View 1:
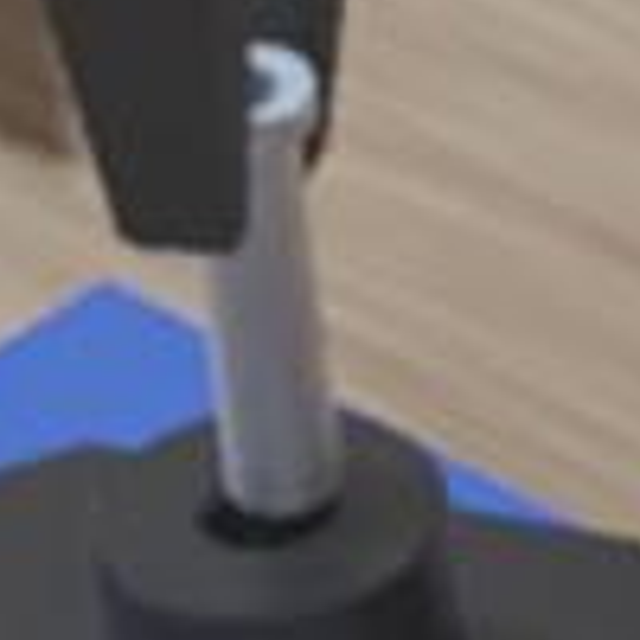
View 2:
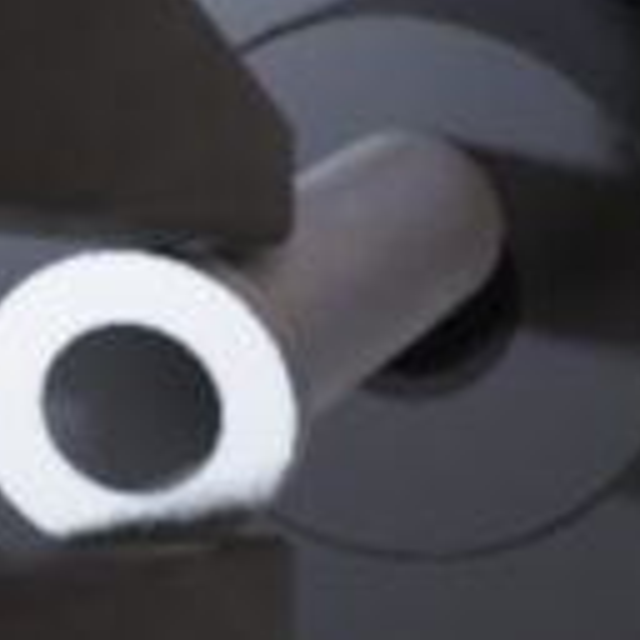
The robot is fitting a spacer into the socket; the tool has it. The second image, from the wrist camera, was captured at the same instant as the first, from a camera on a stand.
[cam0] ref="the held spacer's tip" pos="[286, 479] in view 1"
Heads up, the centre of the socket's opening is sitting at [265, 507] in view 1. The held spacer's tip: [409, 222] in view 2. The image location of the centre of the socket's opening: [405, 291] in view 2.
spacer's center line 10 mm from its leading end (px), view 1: [268, 349]
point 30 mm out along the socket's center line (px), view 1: [211, 110]
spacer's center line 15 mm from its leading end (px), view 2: [284, 306]
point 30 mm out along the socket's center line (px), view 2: [126, 502]
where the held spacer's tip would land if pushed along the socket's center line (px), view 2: [410, 221]
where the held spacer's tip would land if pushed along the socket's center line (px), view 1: [286, 481]
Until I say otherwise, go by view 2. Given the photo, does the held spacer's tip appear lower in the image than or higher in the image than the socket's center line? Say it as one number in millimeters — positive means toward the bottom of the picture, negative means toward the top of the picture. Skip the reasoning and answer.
-2.8
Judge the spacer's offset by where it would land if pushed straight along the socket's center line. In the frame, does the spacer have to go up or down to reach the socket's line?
It has to go down in the frame.
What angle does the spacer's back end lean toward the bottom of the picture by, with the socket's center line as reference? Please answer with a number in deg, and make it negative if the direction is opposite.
0
